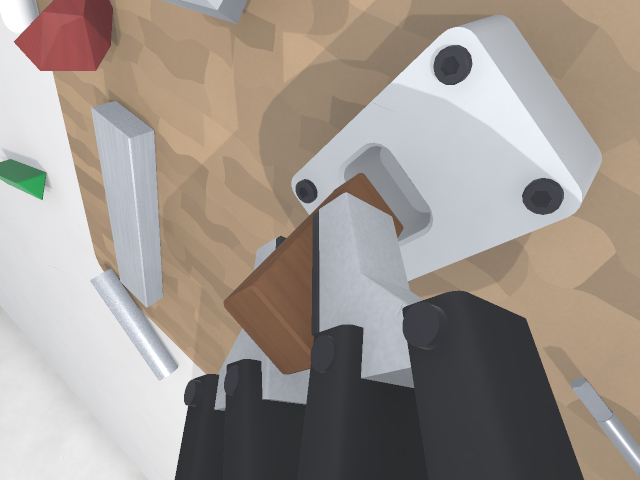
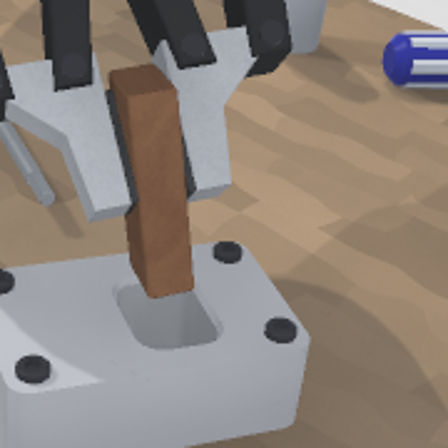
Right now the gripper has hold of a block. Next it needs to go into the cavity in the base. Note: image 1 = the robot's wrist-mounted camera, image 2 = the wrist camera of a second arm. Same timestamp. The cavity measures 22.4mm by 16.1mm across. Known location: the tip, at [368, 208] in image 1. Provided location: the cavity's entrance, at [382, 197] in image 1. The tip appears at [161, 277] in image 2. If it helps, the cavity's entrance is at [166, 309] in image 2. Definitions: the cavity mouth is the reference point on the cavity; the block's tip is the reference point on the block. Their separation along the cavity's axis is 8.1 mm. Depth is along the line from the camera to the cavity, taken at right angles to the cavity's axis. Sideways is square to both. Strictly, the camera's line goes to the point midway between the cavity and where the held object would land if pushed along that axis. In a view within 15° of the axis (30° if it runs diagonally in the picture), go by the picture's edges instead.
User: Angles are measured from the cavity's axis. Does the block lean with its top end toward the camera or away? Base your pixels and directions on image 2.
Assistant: away

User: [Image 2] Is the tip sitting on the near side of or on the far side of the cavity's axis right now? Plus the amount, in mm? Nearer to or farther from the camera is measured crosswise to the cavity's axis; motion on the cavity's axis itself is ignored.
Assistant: Near side, 1 mm

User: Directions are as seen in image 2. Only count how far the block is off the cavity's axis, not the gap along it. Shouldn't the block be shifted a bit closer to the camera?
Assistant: No

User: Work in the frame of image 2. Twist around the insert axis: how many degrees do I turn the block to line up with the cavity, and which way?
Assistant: 3°, counterclockwise

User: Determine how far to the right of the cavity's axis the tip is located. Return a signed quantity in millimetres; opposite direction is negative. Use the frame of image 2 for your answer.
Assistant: -2

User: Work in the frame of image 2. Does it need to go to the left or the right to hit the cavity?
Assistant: right

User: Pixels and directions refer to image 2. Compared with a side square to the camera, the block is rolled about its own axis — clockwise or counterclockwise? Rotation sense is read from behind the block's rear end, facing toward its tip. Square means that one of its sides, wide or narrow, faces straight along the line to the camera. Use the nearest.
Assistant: Counterclockwise

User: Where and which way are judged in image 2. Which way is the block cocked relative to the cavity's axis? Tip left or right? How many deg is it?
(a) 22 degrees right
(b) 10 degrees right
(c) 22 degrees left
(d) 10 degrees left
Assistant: b
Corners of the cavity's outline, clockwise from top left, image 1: [335, 175], [377, 139], [436, 223], [387, 248]
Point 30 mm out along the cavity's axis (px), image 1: [300, 260]
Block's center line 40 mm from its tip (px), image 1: [270, 333]
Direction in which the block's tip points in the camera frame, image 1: [0.45, -0.51, 0.73]
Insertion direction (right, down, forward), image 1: [0.61, -0.46, 0.65]
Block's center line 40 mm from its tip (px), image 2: [141, 81]
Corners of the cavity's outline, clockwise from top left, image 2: [111, 283], [185, 273], [225, 337], [146, 349]
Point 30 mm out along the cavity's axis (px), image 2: [180, 178]
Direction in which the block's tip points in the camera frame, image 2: [0.07, 0.86, 0.51]
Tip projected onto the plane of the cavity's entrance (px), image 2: [158, 310]
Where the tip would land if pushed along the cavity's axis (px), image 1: [387, 194]

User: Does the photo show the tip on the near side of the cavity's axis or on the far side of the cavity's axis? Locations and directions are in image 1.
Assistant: Near side

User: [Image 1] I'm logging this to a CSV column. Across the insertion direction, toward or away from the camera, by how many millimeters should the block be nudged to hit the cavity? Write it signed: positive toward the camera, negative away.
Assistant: -2
